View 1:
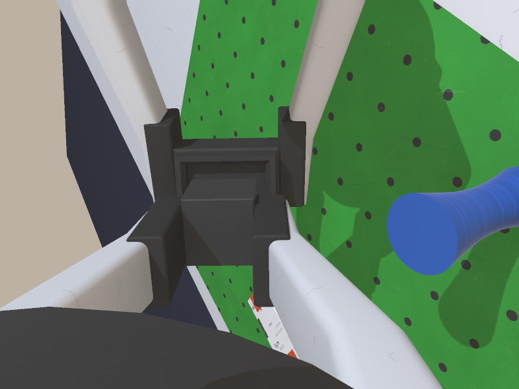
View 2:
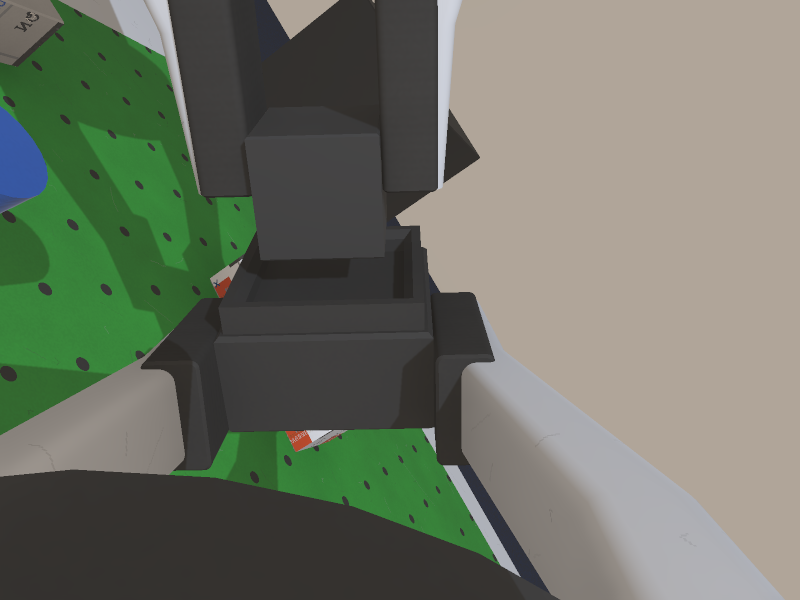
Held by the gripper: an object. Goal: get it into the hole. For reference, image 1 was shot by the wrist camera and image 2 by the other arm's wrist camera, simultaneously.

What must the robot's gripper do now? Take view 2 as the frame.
It's lined up and straight, so push it straight in.
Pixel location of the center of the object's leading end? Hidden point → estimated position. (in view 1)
(225, 208)
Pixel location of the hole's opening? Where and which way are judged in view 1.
(226, 204)
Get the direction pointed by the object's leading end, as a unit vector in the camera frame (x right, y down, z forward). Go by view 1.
[0.02, -0.30, 0.95]
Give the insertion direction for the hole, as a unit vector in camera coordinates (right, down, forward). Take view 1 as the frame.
[0.02, -0.30, 0.95]
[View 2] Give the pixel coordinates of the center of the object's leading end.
(328, 236)
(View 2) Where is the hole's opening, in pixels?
(330, 261)
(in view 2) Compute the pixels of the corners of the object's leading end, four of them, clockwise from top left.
(281, 217), (385, 215), (382, 258), (263, 261)
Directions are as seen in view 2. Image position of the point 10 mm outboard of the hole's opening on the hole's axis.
(326, 214)
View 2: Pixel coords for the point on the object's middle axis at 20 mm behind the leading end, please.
(320, 134)
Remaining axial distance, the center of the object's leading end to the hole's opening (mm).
5.5 mm
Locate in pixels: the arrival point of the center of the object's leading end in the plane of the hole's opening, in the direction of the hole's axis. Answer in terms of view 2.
(330, 261)
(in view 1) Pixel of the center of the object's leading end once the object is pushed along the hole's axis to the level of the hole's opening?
(226, 204)
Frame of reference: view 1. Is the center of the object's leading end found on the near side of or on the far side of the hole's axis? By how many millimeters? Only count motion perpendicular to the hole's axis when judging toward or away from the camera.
0.0 mm
